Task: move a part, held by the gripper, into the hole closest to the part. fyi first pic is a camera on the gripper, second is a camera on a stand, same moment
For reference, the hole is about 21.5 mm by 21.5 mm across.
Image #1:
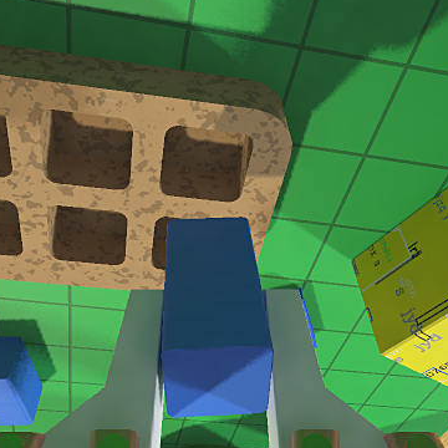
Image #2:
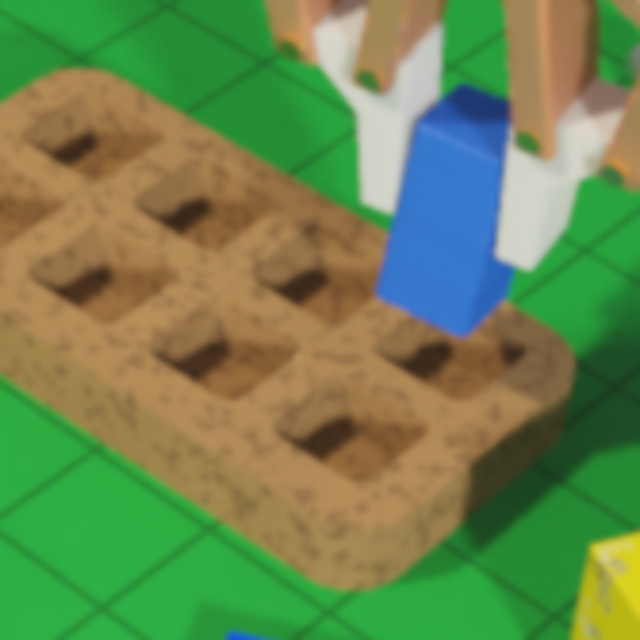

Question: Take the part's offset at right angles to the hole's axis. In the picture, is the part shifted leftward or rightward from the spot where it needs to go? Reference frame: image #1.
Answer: It's shifted rightward.
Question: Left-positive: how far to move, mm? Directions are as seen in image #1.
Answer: 0.6 mm
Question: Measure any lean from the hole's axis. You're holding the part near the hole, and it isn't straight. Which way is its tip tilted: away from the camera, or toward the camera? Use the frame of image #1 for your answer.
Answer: away
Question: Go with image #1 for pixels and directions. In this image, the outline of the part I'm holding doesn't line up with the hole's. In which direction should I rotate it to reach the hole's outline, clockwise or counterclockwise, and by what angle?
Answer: Clockwise, 9°.
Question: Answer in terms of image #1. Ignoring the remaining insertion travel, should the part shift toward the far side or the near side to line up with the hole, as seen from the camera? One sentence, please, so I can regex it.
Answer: It should shift toward the near side.
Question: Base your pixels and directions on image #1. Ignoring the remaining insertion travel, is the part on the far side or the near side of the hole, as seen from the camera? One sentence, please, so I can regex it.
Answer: It is on the far side.
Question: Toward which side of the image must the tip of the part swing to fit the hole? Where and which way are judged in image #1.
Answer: Right
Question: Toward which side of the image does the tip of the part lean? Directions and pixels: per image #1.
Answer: Left
